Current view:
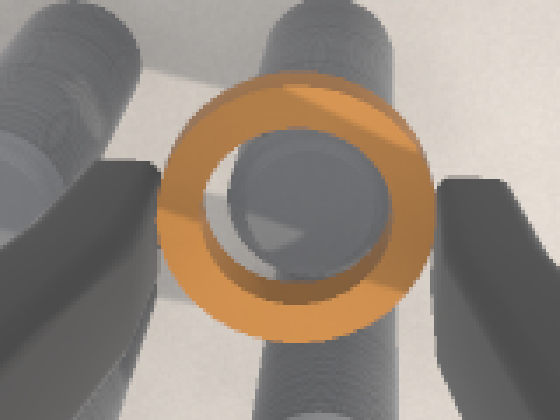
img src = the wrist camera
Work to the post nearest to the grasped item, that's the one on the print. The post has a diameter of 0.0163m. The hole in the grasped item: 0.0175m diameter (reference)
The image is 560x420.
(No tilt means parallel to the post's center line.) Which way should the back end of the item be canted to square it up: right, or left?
It should be canted left.
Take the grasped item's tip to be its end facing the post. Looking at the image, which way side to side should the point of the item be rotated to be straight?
Right
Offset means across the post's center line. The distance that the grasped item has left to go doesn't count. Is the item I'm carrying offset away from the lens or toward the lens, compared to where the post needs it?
It's offset toward the lens.
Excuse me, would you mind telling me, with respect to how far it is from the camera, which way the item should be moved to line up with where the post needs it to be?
Farther from the camera
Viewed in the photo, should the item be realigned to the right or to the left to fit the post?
Right
